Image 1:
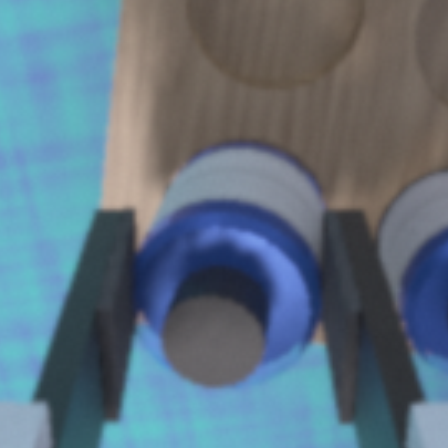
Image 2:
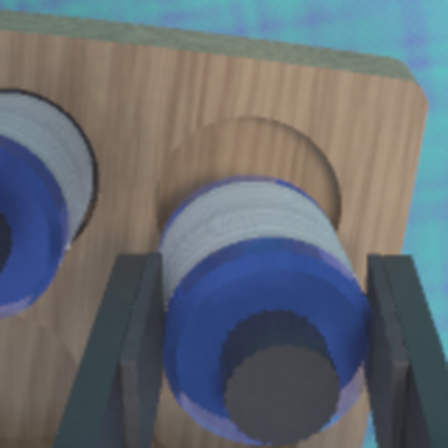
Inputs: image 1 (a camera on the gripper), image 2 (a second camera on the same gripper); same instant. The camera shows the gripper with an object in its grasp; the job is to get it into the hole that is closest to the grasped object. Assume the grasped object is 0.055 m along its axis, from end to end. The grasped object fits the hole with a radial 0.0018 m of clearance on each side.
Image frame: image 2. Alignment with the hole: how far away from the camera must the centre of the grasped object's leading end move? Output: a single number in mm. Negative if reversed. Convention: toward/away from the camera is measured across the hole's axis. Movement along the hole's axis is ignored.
-5.6

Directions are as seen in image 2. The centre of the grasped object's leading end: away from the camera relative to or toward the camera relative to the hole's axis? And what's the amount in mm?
away, 5.6 mm

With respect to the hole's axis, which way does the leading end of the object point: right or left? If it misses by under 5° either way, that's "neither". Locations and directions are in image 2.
left

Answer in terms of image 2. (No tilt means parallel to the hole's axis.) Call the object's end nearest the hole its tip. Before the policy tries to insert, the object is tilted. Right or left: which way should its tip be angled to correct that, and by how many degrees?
Right, 7 degrees
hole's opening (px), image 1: (244, 218)
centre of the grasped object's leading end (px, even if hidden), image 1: (245, 217)
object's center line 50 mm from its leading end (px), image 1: (215, 330)
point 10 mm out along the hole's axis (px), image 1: (245, 235)
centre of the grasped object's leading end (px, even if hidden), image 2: (246, 256)
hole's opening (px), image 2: (248, 207)
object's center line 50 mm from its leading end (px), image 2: (279, 381)
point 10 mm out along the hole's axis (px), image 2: (247, 224)
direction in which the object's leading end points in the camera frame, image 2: [-0.14, -0.38, 0.92]
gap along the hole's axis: 12.9 mm
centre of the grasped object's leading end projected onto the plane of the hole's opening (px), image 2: (247, 232)
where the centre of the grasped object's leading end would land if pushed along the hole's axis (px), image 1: (244, 195)
